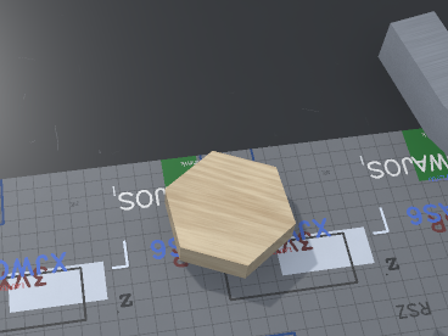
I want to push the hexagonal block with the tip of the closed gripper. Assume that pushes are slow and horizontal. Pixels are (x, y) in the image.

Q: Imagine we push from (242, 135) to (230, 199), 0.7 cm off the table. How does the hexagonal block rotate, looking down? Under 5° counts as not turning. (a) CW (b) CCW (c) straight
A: c

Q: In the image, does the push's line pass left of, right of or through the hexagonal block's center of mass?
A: Through it

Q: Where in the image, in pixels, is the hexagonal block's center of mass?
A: (228, 213)

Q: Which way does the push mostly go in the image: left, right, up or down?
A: down
